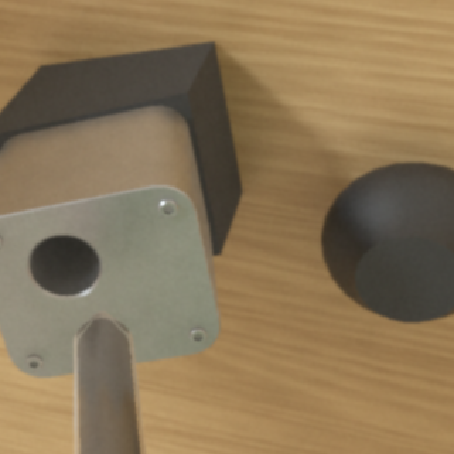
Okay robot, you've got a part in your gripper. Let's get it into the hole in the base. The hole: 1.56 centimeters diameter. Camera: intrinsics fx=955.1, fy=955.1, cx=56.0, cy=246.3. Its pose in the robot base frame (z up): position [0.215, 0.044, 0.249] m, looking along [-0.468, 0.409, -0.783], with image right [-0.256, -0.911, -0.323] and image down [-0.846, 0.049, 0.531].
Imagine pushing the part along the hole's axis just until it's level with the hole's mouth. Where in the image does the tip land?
(104, 277)
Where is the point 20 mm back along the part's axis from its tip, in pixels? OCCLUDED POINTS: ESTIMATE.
(105, 370)
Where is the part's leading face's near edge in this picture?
(102, 311)
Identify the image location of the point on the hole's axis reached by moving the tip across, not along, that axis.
(58, 306)
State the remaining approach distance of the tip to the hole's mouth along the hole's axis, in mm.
15.4 mm
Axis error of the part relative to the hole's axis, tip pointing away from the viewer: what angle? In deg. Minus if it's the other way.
+4.7
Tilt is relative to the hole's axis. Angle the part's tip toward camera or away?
toward
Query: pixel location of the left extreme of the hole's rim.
(29, 263)
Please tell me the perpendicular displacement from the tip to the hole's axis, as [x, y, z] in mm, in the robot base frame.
[4.4, 7.7, 2.0]
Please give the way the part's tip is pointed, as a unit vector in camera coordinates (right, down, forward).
[0.01, -0.43, 0.90]
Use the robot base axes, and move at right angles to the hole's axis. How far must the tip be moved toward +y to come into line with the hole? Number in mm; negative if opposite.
+7.7
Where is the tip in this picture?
(101, 317)
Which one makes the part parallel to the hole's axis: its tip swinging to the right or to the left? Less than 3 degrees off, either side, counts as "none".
Right
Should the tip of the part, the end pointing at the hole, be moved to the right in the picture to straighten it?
Yes
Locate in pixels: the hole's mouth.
(64, 267)
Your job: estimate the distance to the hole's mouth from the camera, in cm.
21.0 cm
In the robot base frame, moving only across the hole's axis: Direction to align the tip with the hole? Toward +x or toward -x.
+x
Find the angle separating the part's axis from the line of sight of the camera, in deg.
30.0
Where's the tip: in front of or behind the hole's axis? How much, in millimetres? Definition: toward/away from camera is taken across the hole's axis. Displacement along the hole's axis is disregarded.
1.5 mm behind
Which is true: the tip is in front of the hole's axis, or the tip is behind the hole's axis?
Behind
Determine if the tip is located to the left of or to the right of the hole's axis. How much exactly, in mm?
9.0 mm right
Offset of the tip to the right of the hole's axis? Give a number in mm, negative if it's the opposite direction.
+9.0
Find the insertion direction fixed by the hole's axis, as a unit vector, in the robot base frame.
[0.00, 0.25, -0.97]
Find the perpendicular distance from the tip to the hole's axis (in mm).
9.1
